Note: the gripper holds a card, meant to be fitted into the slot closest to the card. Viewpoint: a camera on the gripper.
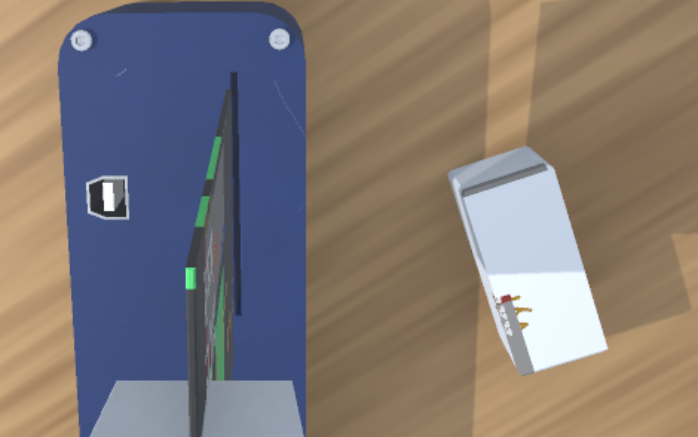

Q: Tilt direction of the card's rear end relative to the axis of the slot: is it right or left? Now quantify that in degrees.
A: 2° right
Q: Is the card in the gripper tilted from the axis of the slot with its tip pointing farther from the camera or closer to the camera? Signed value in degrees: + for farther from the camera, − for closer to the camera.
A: -1
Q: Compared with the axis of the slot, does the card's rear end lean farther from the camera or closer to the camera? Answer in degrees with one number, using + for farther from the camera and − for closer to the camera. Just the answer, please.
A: 1
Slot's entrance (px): (236, 197)
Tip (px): (230, 226)
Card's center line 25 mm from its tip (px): (224, 277)
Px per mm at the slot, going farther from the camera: 4.5
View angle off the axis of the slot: 17°
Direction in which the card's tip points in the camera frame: [0.00, -0.24, 0.97]
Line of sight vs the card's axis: 20°
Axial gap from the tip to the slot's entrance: 19.8 mm
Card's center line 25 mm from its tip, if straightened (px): (219, 273)
